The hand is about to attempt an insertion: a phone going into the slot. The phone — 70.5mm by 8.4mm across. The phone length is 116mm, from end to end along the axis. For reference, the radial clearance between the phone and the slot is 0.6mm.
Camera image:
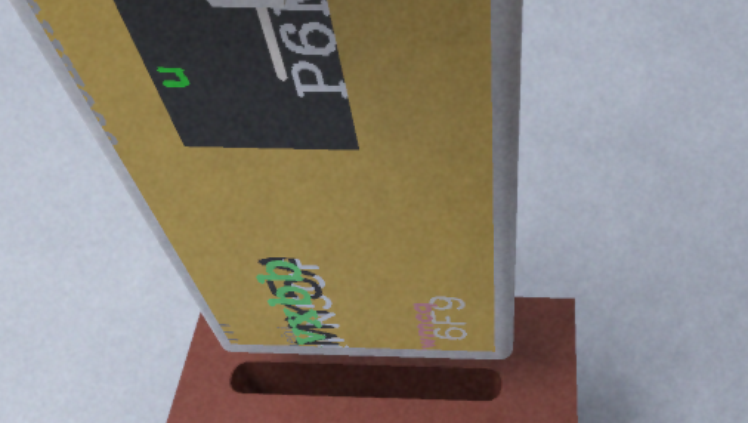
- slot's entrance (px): x=365, y=380
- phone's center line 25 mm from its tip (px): x=349, y=282
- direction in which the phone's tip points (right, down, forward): [0.01, 0.53, 0.85]
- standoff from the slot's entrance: 19 mm
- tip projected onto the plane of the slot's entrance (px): x=378, y=380
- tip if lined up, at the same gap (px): x=353, y=343
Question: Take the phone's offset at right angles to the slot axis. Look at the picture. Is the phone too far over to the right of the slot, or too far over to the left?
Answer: right
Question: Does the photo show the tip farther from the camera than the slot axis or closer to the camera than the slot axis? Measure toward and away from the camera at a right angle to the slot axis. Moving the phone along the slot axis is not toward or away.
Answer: closer
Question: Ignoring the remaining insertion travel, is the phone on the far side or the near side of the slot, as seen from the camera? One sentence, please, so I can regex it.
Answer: It is on the near side.
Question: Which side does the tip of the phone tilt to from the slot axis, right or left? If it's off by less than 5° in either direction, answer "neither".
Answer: neither
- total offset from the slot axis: 3 mm
